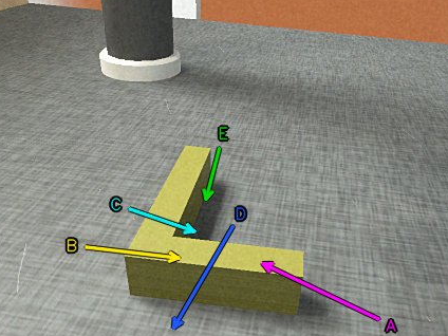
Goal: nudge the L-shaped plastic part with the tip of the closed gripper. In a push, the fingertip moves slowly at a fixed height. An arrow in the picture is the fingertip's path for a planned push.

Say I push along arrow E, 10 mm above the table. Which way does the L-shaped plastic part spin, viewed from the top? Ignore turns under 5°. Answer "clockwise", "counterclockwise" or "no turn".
no turn

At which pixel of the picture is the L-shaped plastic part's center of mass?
(195, 230)
